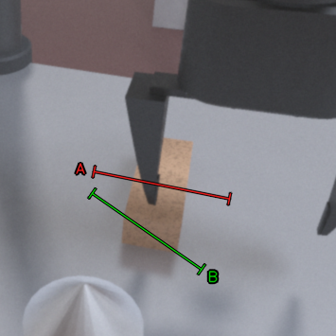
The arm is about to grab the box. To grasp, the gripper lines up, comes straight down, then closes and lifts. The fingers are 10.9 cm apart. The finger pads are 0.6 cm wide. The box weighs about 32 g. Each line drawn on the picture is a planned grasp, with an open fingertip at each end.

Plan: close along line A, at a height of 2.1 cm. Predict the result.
It's held firmly, and lifts cleanly.
